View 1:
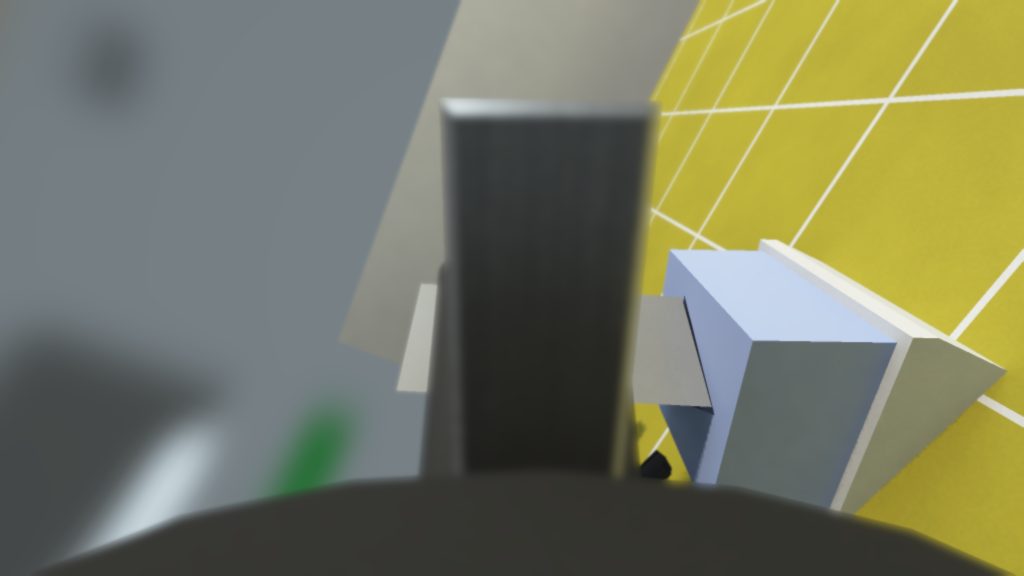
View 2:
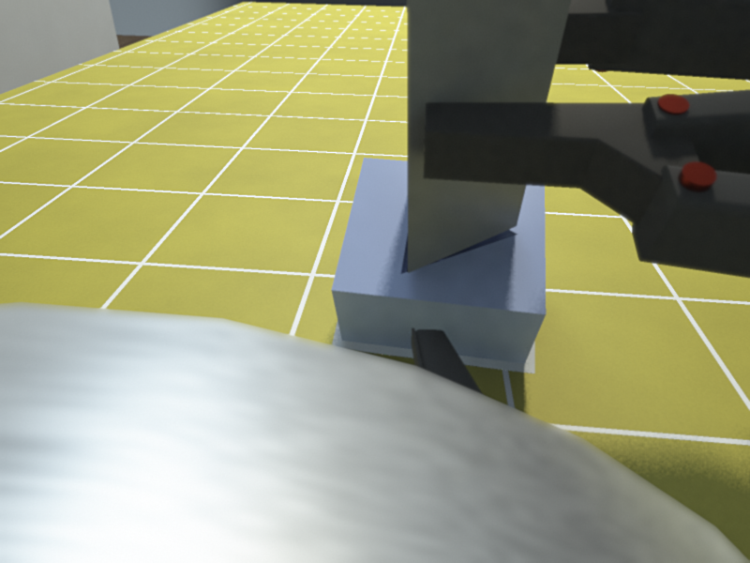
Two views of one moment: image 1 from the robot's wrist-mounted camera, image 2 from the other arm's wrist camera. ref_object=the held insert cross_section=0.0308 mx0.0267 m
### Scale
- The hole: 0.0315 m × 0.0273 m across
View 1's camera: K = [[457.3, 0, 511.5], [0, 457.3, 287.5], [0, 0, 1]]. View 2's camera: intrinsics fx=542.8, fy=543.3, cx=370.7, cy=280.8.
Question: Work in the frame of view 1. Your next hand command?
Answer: Twist the held insert 6° clockwise, as seen from its back end. Then guide it straight in.
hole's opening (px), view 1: (686, 367)
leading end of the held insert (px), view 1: (683, 366)
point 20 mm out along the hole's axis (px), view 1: (605, 365)
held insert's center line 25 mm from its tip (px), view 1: (583, 361)
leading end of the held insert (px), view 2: (444, 225)
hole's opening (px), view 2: (444, 227)
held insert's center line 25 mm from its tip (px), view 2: (451, 147)
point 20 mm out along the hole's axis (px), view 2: (450, 170)
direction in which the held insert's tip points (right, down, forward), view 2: [0.06, 0.58, 0.81]
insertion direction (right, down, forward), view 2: [0.05, 0.55, 0.83]
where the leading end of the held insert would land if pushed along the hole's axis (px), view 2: (444, 227)
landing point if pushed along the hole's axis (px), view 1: (686, 366)
